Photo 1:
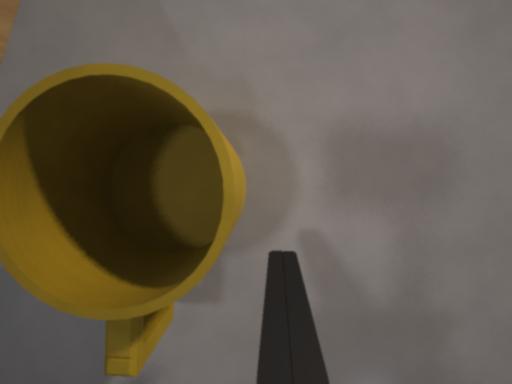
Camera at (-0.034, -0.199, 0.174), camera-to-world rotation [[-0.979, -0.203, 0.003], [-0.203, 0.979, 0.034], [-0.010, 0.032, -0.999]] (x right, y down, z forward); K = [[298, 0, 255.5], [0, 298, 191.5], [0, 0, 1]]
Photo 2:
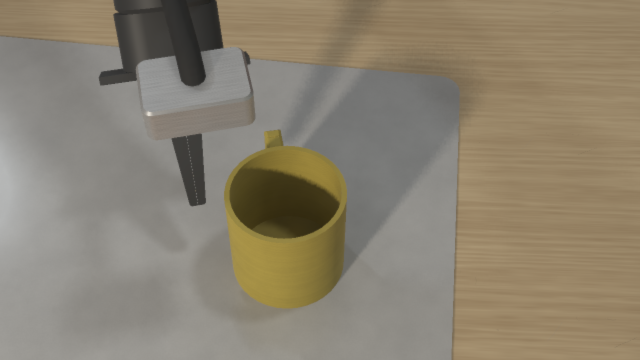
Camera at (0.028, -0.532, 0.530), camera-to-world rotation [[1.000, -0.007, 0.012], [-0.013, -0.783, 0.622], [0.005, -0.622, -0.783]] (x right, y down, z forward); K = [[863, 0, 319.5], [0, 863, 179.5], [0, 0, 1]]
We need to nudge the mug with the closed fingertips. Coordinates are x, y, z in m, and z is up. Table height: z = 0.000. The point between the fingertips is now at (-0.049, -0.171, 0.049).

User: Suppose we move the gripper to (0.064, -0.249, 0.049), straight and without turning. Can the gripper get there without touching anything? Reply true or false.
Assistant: false

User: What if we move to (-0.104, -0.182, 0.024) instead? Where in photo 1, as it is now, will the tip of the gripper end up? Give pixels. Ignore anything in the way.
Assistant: (389, 243)

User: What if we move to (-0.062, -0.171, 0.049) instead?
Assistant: (312, 260)
